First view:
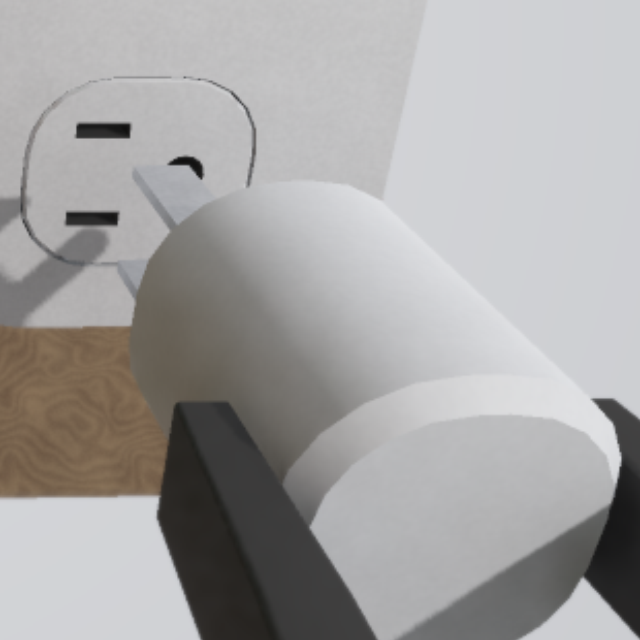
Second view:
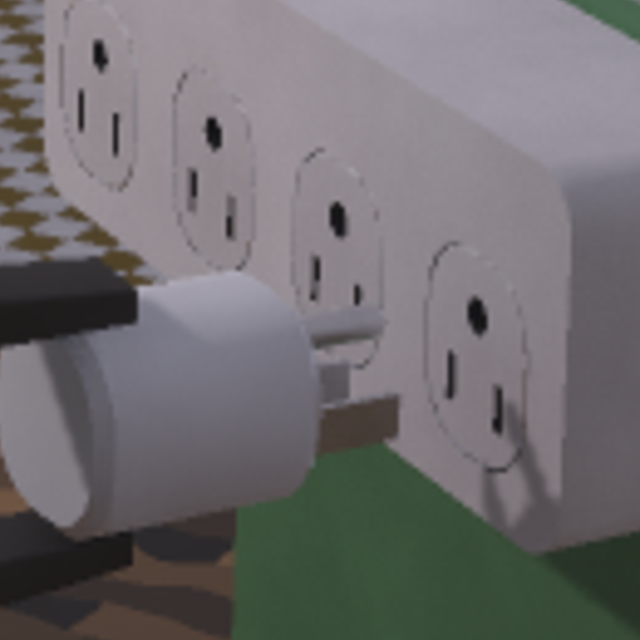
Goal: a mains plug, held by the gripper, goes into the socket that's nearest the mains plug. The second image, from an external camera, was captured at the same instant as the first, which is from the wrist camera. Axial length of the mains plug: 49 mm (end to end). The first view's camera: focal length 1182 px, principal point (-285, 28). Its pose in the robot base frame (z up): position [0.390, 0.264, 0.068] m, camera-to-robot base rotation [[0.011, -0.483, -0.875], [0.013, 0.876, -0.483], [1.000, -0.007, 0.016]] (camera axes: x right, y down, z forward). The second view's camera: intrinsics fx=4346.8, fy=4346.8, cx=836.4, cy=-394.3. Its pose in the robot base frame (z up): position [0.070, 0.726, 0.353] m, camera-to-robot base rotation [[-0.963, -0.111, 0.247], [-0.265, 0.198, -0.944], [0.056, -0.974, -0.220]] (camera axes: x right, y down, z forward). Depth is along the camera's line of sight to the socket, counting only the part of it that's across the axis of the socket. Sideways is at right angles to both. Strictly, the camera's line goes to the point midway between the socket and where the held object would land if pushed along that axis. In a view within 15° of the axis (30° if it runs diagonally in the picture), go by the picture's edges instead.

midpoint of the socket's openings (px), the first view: (137, 175)
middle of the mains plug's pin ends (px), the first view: (193, 215)
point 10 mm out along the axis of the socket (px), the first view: (166, 214)
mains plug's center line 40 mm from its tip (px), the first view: (389, 469)
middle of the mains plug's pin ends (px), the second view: (375, 361)
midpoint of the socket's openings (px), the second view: (475, 357)
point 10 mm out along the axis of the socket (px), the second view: (410, 370)
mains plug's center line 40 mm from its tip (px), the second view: (104, 412)
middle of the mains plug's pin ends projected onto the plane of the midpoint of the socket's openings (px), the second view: (468, 342)
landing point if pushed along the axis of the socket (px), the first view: (149, 160)
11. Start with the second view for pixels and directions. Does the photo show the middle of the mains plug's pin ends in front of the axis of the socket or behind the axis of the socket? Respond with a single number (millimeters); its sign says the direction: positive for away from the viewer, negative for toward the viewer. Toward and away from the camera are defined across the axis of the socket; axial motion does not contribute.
1.3
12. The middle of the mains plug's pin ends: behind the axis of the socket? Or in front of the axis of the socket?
behind
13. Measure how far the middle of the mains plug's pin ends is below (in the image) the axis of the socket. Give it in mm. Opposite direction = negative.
-2.1
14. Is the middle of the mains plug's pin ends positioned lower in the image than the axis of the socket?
no
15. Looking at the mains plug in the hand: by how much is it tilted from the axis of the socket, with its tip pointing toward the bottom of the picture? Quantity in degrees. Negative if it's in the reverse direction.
0
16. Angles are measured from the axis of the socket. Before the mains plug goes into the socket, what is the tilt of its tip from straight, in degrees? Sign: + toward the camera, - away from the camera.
-3°
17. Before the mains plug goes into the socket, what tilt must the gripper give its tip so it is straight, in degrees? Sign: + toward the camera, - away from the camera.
+3°
